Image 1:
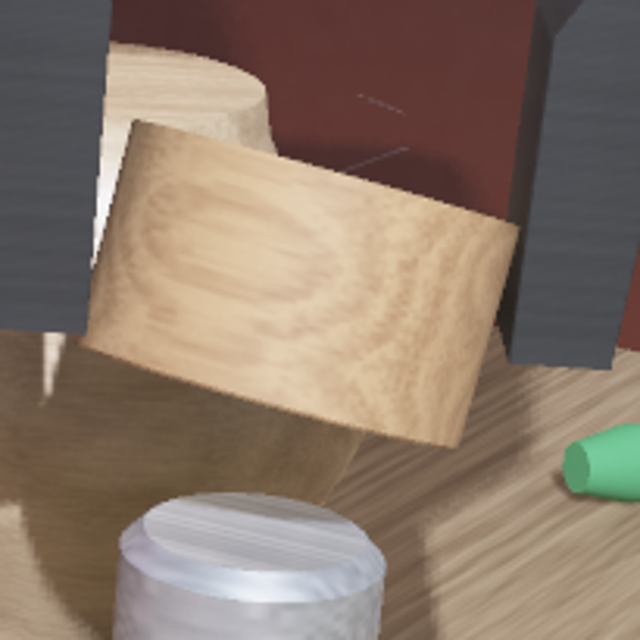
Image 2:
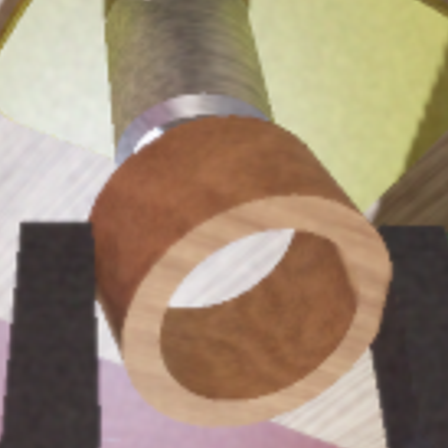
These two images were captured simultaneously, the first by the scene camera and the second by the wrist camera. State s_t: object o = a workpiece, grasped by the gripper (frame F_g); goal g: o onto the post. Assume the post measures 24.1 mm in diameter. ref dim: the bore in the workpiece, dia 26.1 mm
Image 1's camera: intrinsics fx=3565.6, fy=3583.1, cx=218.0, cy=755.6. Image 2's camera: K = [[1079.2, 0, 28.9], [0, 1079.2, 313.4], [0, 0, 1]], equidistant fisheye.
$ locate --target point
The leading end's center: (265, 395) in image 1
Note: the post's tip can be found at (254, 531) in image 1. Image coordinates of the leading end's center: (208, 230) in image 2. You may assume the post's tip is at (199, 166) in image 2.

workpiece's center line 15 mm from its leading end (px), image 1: (311, 229)
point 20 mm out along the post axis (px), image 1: (275, 316)
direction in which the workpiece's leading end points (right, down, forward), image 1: [-0.27, 0.95, 0.15]
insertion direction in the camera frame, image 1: [-0.08, 0.91, 0.40]
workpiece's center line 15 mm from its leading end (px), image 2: (247, 295)
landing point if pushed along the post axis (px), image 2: (198, 164)
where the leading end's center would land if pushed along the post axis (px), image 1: (253, 530)

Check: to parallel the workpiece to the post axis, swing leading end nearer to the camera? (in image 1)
no

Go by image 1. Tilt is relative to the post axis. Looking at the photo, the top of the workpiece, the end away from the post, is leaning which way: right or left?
right

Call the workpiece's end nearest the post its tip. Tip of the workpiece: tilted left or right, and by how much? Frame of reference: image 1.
Left by 10°

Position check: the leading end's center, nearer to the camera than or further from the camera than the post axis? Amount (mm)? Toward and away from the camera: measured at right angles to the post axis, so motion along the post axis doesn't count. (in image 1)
0 mm

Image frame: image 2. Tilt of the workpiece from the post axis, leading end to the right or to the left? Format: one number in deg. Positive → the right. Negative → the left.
-14

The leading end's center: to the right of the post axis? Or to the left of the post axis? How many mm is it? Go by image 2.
0 mm
